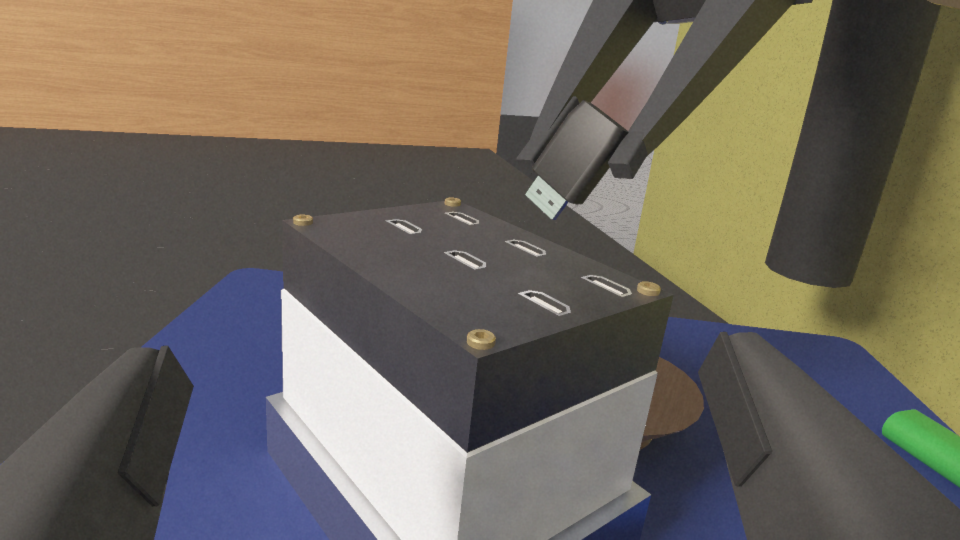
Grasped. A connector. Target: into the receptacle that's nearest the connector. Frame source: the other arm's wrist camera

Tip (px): [541, 207]
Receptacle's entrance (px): [527, 247]
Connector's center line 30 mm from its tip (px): [593, 135]
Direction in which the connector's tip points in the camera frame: [-0.52, 0.75, 0.40]
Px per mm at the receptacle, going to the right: 2.8
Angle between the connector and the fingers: 48.3 deg
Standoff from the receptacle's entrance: 14.6 mm
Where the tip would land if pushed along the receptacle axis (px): [535, 247]
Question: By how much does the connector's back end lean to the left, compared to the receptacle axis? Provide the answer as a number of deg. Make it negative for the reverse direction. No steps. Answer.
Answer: -26.5
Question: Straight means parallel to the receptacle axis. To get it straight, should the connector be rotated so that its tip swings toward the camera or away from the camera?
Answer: Toward the camera
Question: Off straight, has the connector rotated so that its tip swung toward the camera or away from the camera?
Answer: Away from the camera
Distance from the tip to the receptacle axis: 3.3 mm
